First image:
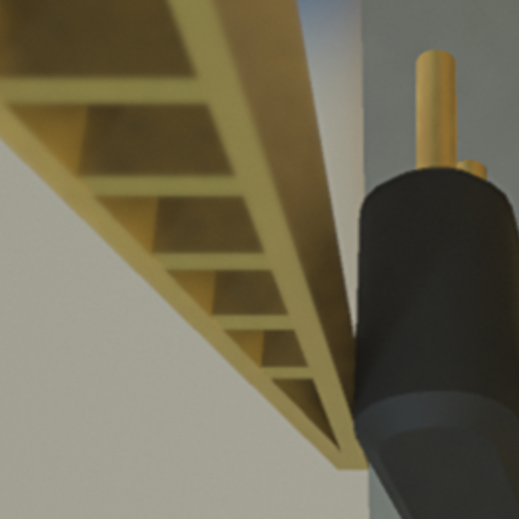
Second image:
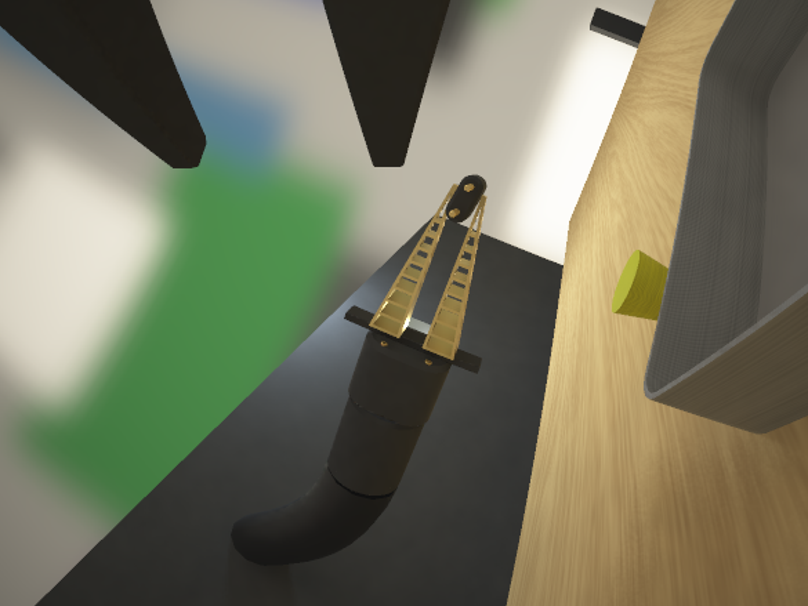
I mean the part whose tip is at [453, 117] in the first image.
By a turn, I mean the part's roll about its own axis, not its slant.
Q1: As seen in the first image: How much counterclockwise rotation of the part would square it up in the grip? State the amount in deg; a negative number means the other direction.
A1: -9
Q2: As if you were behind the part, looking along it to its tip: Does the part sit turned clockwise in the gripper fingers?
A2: No
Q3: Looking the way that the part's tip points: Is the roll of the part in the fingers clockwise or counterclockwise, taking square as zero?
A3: Counterclockwise
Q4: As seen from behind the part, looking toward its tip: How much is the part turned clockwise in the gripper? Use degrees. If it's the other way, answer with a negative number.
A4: -9
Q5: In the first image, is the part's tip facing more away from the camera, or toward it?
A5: Away
